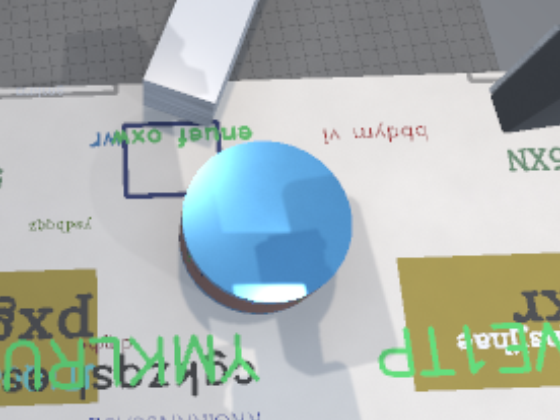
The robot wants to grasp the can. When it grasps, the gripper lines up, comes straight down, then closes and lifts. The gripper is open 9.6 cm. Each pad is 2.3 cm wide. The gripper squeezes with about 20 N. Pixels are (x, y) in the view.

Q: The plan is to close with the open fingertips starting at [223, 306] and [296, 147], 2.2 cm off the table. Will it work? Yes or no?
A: Yes
